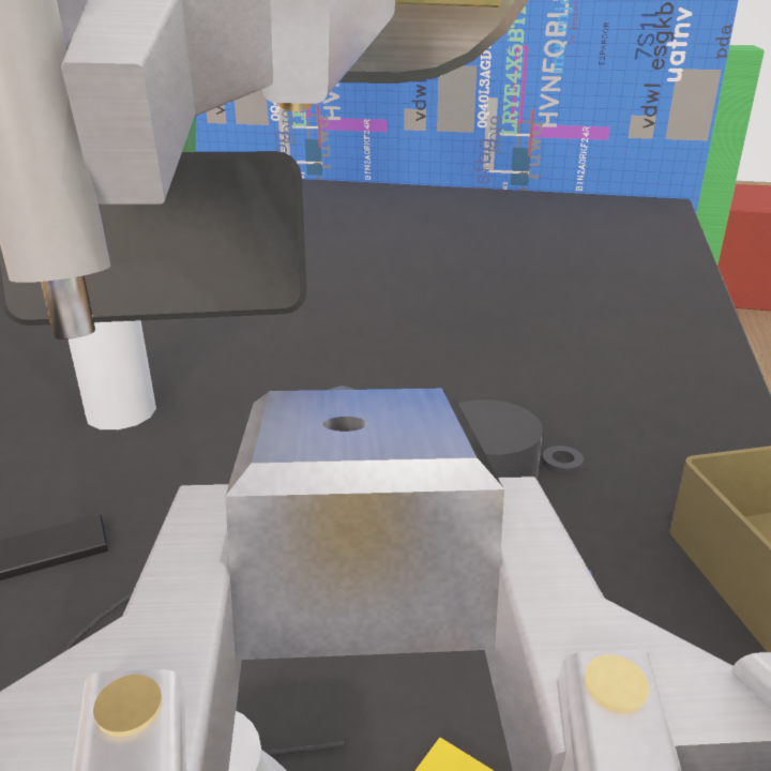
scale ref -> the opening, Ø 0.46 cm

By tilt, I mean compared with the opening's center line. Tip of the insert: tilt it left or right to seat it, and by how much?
Left by 5.3°
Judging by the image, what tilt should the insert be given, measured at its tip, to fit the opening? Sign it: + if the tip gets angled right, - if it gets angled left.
-5.3°
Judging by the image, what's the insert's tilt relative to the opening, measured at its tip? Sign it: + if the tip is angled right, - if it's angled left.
5.3°
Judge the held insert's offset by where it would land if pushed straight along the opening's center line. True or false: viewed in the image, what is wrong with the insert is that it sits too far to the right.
False
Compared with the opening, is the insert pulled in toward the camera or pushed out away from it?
Pushed out
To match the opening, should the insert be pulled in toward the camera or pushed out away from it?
Pulled in
